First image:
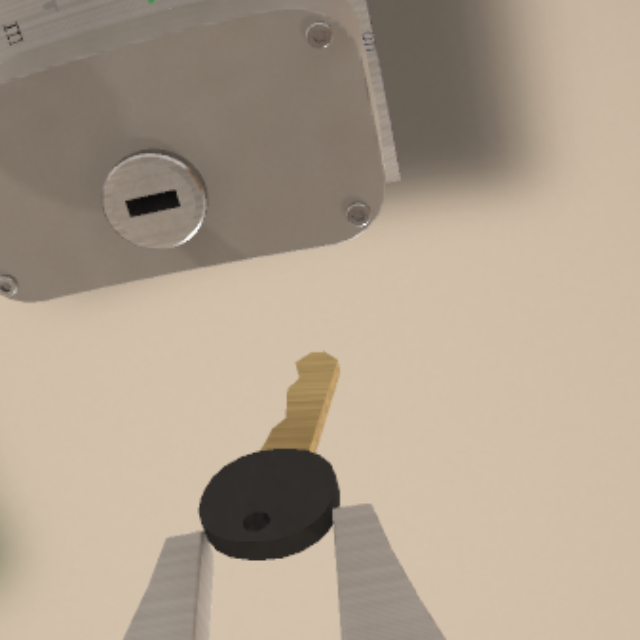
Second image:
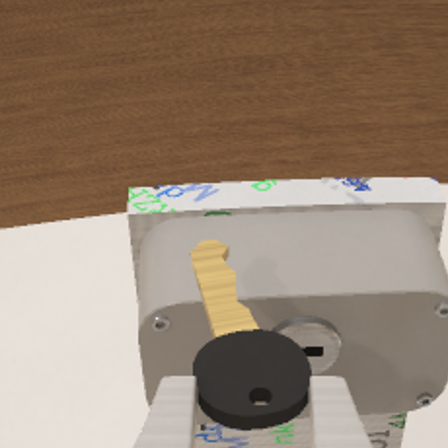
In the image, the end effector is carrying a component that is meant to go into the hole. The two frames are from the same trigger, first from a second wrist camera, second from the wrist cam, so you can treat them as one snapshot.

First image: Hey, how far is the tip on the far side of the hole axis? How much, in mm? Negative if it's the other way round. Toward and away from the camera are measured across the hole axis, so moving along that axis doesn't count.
21.3
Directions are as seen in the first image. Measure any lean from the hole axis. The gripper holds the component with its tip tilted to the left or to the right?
The tip is tilted to the right.
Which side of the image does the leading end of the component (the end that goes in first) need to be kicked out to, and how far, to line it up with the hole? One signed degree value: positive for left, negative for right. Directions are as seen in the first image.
8°
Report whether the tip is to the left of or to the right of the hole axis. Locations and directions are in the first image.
right
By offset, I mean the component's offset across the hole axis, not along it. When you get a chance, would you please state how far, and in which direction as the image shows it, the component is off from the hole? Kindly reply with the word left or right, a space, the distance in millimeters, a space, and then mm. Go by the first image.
right 34.1 mm
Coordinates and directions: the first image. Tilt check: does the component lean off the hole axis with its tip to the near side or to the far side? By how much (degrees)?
near side, 4°
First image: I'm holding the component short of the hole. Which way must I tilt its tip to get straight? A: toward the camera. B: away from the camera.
B
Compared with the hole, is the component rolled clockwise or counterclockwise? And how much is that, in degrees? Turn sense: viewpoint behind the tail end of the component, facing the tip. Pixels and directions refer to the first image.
0°
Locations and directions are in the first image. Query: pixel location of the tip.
(319, 358)
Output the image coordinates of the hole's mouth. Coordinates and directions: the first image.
(152, 203)
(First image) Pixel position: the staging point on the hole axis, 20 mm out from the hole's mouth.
(126, 255)
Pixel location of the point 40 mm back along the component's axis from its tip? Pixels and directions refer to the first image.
(266, 511)
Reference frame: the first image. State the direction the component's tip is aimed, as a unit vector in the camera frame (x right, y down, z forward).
[0.23, -0.70, 0.67]
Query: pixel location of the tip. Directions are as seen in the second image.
(208, 245)
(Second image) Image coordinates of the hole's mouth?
(304, 352)
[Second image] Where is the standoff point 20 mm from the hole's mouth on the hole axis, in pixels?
(314, 416)
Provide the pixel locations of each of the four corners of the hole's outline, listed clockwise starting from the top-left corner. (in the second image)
(285, 348), (323, 346), (322, 355), (284, 357)
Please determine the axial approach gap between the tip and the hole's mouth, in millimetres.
2.1 mm
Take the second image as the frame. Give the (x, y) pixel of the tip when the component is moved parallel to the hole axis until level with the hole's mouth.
(207, 239)
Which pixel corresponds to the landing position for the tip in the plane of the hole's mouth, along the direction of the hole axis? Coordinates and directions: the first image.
(319, 352)
